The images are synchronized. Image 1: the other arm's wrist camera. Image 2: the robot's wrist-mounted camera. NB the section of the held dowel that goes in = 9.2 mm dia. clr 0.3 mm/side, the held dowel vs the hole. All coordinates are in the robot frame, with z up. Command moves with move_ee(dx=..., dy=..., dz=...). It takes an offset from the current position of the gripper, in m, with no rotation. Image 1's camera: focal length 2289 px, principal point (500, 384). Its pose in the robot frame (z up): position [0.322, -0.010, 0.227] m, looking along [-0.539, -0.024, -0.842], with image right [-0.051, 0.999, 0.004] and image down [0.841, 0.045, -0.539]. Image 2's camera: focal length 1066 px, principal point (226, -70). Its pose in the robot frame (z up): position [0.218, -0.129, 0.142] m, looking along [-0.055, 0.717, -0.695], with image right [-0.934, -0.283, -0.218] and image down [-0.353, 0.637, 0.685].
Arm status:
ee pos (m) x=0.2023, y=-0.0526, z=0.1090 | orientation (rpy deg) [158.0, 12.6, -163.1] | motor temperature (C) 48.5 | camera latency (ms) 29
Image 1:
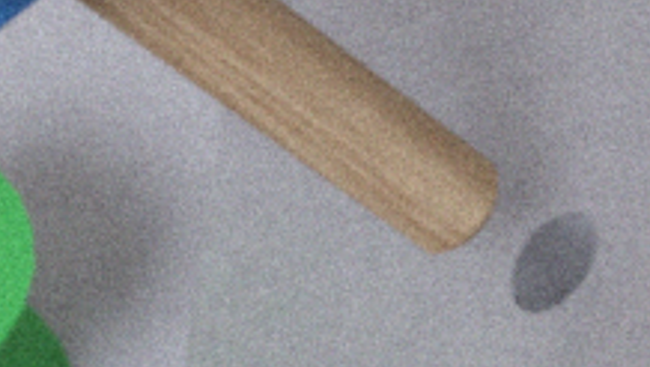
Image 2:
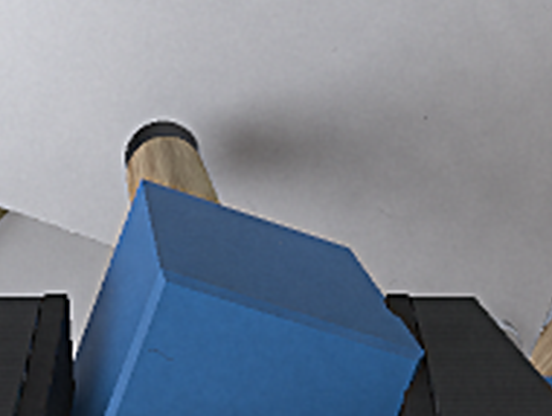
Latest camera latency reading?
29 ms
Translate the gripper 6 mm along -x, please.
move_ee(dx=-0.0060, dy=0.0000, dz=0.0000)
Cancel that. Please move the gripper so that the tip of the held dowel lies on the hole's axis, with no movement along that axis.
move_ee(dx=0.0001, dy=0.0009, dz=0.0008)
